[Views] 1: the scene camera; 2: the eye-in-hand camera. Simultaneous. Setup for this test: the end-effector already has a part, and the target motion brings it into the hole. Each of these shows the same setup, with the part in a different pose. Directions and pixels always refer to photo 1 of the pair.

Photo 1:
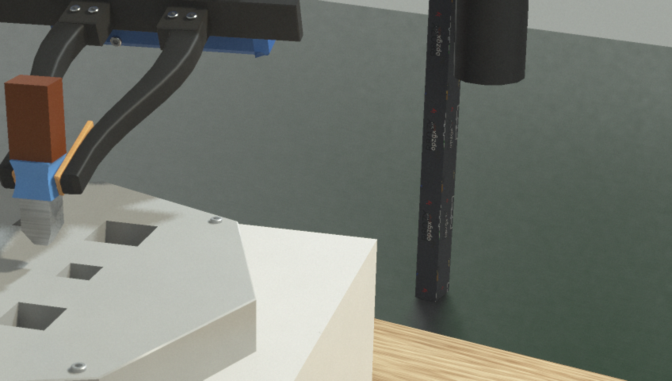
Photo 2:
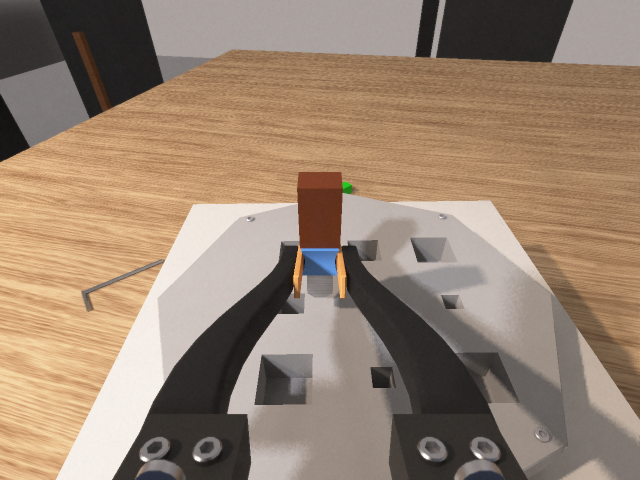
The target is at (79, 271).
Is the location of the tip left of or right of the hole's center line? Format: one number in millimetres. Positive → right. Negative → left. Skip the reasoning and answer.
-12.0
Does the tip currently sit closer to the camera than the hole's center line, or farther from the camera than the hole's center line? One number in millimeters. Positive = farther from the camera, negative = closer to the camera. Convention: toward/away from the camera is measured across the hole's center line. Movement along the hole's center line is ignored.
+7.6
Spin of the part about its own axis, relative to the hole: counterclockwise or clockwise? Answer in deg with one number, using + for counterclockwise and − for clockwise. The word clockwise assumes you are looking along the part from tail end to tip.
0
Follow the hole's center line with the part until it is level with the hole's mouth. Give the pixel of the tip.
(45, 265)

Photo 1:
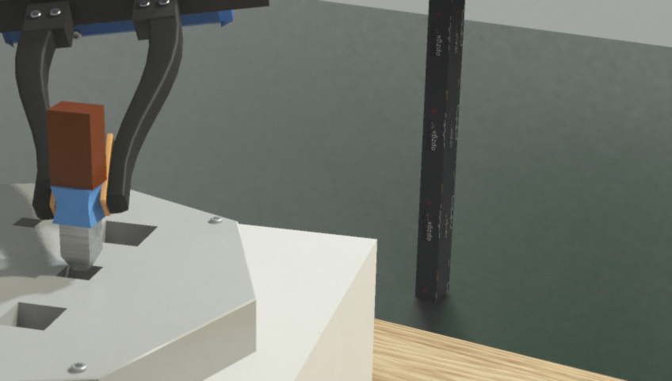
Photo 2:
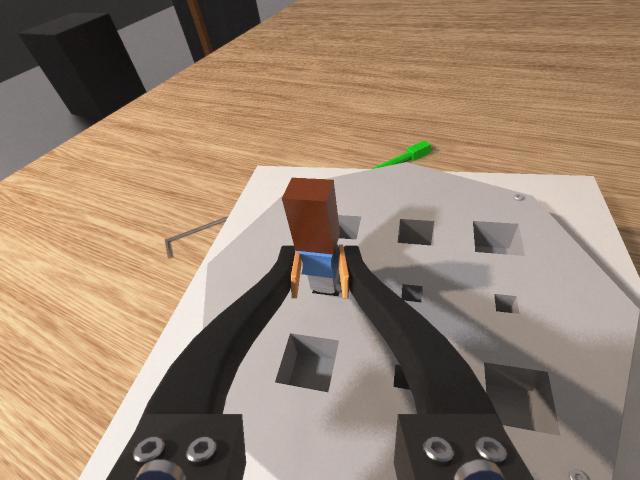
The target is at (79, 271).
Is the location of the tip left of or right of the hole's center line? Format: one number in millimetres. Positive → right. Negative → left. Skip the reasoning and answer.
+1.1
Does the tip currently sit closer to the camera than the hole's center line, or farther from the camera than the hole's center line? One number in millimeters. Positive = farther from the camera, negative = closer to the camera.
+2.8
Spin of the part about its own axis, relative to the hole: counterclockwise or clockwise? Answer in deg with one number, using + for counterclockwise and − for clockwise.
-1
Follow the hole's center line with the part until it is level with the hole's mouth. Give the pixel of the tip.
(82, 268)
